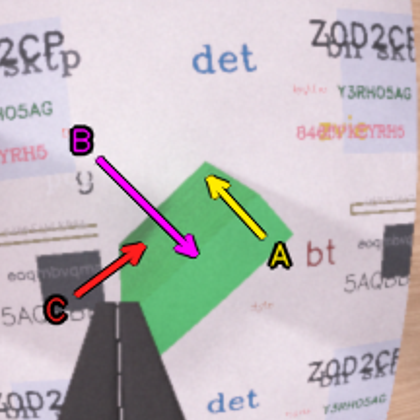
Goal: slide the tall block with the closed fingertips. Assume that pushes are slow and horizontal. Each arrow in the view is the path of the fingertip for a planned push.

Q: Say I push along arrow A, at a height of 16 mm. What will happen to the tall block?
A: It slides, and turns counterclockwise by about 15° (seen from above).
